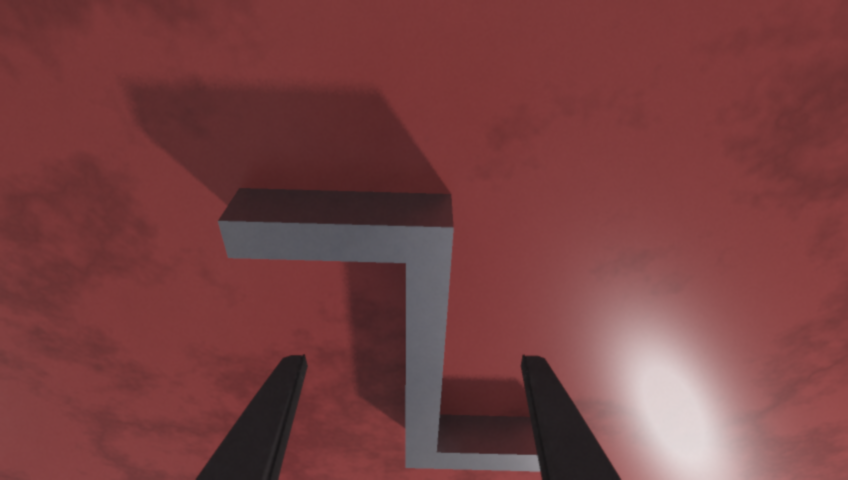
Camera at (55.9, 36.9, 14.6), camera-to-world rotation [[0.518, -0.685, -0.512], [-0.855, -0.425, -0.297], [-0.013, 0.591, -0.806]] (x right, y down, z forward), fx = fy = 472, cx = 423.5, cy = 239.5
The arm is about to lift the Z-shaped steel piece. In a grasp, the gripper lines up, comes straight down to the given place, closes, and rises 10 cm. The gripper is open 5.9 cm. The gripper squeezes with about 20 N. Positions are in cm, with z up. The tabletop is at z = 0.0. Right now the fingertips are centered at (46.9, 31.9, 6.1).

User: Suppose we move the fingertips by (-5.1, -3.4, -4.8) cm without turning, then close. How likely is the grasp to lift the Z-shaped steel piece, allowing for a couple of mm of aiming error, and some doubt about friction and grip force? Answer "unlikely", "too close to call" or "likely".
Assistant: likely

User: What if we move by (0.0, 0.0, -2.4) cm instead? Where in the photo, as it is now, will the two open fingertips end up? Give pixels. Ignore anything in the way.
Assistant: (322, 299) and (509, 299)

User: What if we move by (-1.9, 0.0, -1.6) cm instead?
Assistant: (293, 353) and (476, 354)

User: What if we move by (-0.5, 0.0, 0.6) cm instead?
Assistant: (294, 386) and (512, 387)

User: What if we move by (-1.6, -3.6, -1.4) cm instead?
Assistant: (394, 388) and (569, 389)
